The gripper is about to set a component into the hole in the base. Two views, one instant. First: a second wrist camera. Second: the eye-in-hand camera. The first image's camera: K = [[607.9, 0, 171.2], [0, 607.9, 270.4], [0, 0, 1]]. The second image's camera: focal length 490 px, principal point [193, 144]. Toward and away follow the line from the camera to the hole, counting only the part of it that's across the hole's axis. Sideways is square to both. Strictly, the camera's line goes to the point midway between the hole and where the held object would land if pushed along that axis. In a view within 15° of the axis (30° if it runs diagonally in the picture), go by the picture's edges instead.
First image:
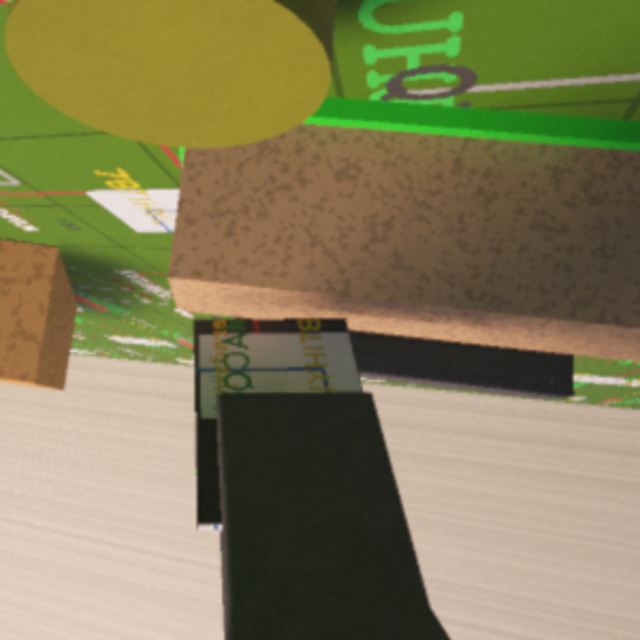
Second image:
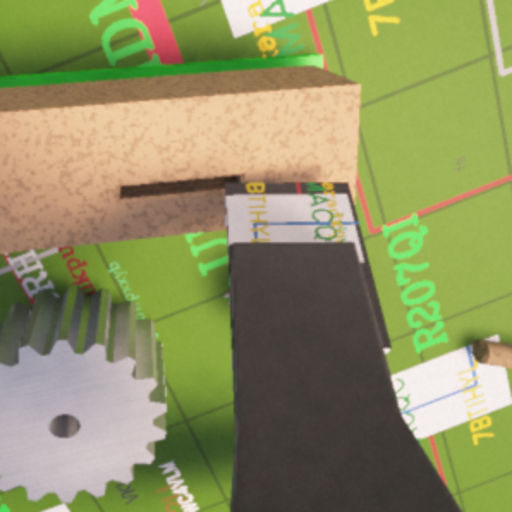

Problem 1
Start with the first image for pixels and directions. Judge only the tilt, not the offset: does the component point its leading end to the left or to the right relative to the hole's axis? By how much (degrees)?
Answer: Left, 12°
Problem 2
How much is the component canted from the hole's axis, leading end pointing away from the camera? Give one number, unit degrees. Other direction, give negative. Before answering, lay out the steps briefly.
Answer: If it were straight, the component would be seen about 81° from end-on
It's seen about 53° from end-on
Its rear end leans 81 - 53 = 28° nearer to the camera, so its leading end points further from the camera
=> +28
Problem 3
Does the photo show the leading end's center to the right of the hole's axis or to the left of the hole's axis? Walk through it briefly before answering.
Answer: Leading end at [268, 321], hole at [401, 316]
Gap along the axis ≈ 3.2 mm
Pushed straight in, it lands at [270, 302]
Its miss has a component of 132.0 px to the left
Scale that way ≈ 6.54 px/mm
Offset = 132.0 / 6.54 = 20.2 mm
=> Left
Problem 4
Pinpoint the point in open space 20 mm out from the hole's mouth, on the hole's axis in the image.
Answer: [396, 448]
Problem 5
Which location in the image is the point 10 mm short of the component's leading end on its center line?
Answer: [275, 375]
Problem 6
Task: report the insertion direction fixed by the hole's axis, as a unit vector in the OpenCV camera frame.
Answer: [0.12, -0.97, 0.22]
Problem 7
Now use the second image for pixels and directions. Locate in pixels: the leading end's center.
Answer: [285, 185]
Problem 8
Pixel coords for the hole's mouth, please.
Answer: [180, 188]
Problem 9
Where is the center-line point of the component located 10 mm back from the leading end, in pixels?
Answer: [292, 228]
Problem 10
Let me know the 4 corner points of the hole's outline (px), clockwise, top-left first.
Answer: [117, 187], [241, 175], [241, 188], [119, 200]
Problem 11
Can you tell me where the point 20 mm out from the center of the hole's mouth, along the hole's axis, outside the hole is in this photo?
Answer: [191, 235]
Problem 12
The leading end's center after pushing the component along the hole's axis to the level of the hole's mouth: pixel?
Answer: [281, 179]
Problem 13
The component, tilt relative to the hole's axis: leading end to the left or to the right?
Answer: Right
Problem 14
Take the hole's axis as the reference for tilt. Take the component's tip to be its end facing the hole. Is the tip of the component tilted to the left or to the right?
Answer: The tip is tilted to the right.
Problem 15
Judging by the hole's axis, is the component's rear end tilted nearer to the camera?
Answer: No
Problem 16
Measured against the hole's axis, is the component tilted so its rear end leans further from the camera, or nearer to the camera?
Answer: Further
